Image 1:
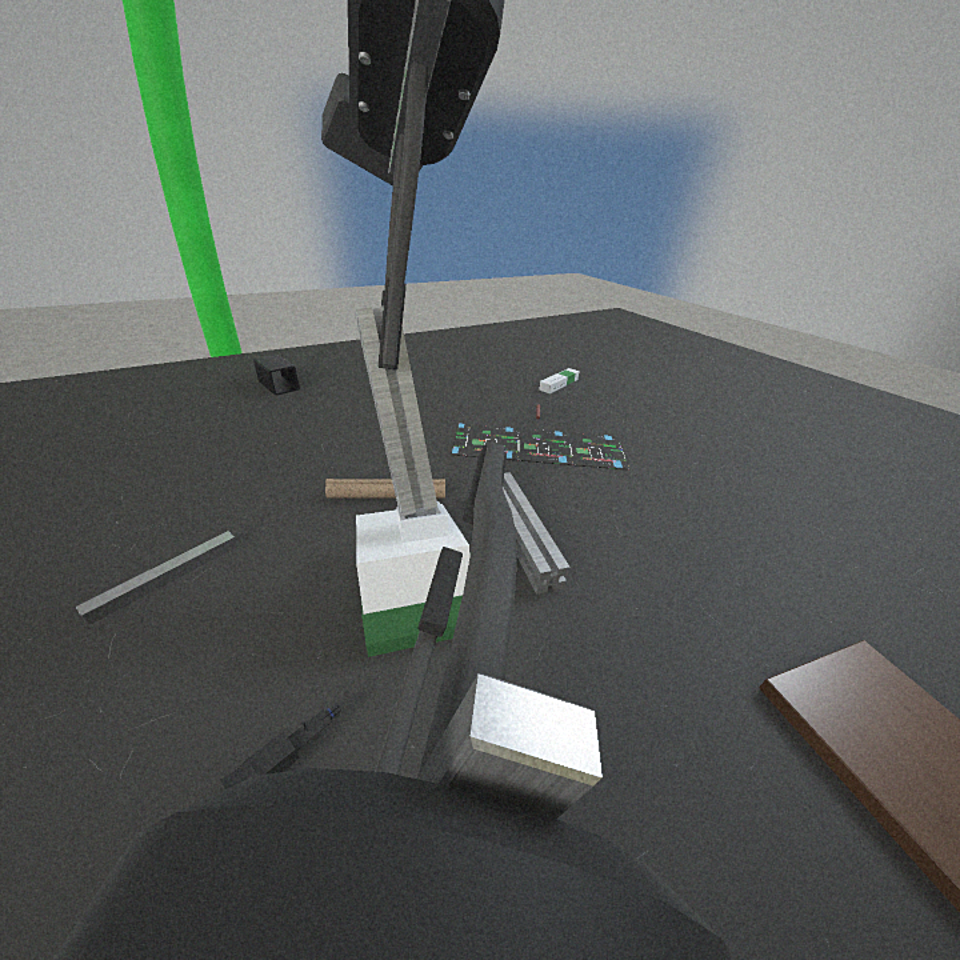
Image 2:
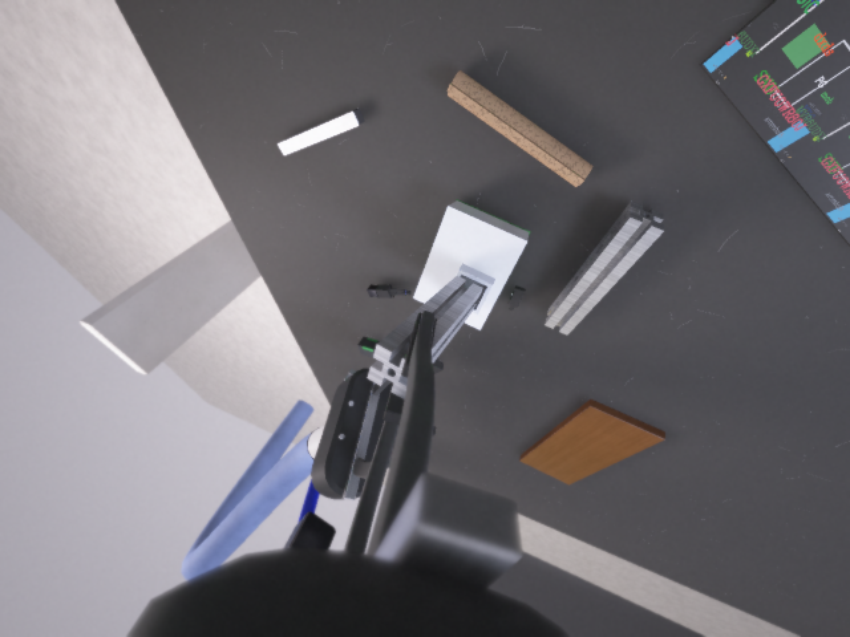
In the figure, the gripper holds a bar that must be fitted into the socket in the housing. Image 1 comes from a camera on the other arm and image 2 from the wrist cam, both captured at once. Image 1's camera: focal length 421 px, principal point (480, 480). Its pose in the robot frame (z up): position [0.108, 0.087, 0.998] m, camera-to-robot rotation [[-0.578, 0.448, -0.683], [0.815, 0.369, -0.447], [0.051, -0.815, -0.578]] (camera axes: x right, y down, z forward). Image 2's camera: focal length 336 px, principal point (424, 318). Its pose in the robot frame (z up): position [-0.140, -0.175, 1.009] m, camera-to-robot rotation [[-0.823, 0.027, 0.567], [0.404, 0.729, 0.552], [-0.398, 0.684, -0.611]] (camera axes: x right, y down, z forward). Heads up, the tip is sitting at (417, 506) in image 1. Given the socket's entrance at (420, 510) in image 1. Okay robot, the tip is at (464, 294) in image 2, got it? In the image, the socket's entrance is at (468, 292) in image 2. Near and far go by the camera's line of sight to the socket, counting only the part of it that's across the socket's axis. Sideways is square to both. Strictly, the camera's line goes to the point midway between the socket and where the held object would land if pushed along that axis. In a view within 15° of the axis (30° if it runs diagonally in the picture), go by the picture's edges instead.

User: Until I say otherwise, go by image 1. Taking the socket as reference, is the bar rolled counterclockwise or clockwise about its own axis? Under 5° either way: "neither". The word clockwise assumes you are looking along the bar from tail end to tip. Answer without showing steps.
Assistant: neither
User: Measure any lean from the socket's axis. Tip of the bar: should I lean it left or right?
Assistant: Left.
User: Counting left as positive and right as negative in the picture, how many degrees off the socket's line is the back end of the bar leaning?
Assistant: 6°
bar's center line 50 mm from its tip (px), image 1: (399, 421)
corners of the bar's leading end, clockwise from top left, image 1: (397, 505), (430, 497), (437, 507), (402, 516)
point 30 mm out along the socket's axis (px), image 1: (416, 460)
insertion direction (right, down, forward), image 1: [0.05, 0.96, 0.26]
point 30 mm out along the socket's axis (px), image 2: (459, 309)
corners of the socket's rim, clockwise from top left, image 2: (460, 274), (487, 286), (475, 310), (450, 298)
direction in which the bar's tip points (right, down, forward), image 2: [0.39, -0.38, 0.84]
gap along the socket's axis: 3.1 mm
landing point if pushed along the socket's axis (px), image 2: (465, 292)
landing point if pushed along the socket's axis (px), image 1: (417, 511)
